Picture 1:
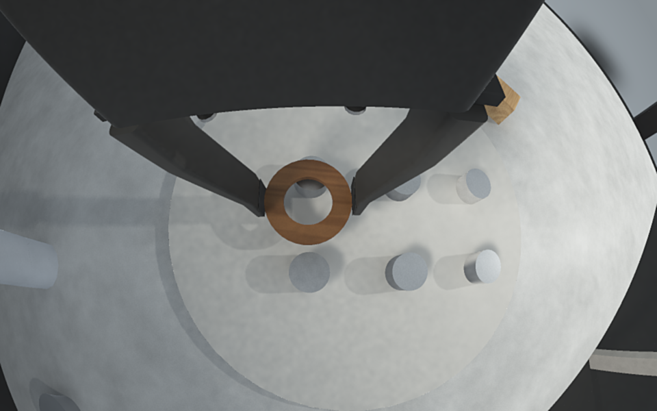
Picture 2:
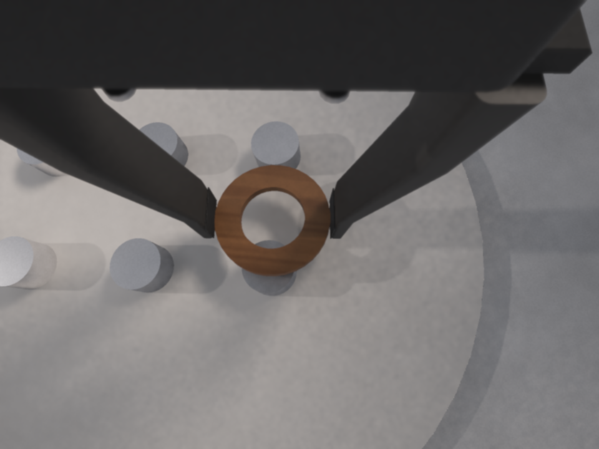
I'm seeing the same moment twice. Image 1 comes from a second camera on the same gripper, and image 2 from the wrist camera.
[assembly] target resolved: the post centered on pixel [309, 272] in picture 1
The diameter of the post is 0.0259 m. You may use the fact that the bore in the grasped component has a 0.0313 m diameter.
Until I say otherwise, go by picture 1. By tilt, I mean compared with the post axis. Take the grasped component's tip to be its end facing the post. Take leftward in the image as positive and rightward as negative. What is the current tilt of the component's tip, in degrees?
-2°

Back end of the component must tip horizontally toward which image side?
Right

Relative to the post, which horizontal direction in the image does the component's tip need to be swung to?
Left

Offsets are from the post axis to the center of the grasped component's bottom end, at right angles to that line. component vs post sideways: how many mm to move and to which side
2 mm, right

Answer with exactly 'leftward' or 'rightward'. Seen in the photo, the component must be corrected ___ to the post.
rightward

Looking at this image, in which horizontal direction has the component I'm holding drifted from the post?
To the left.

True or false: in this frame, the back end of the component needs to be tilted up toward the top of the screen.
True

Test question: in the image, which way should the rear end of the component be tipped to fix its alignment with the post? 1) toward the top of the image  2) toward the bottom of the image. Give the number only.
1

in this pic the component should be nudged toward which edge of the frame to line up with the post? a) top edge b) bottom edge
b

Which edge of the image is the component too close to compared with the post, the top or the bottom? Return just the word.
top

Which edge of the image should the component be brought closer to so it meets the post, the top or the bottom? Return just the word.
bottom
